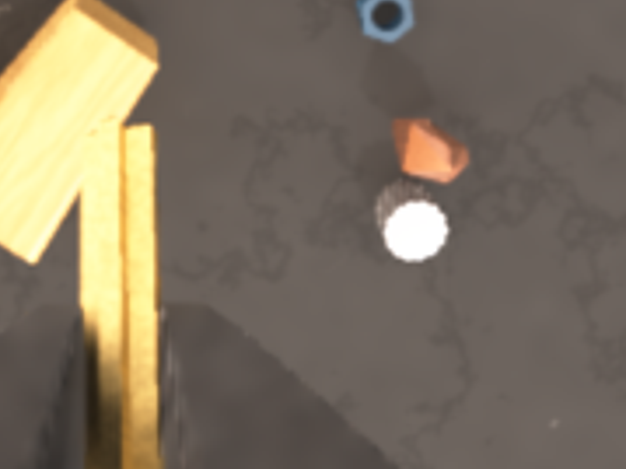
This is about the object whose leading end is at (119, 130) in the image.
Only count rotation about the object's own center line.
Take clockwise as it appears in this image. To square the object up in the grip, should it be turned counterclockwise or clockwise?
clockwise
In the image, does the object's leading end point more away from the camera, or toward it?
away
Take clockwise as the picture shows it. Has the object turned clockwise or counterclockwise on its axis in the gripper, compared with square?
counterclockwise
